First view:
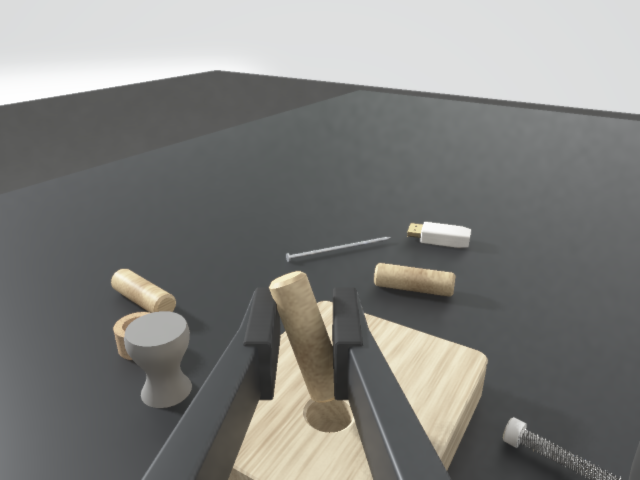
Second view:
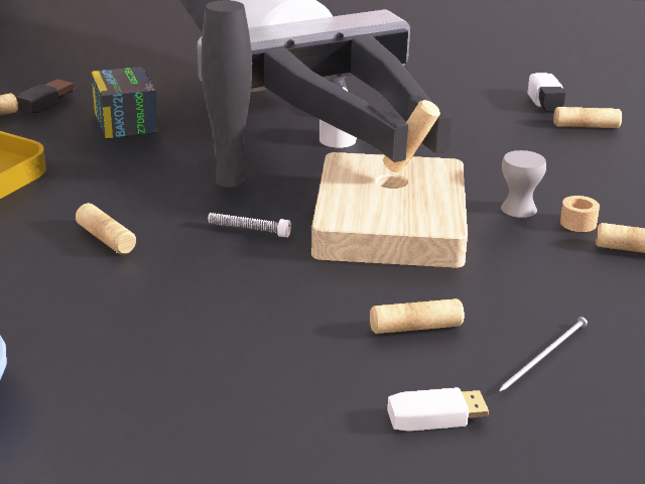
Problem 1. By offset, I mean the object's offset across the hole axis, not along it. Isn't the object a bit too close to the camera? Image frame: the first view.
Yes

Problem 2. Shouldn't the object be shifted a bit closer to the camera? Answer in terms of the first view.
No

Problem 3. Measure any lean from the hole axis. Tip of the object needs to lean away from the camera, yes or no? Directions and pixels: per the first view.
Yes

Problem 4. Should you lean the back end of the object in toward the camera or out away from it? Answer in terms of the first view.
toward

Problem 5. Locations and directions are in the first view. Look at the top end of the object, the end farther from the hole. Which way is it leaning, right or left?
Left

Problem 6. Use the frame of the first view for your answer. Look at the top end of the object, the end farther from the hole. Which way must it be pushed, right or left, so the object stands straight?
Right
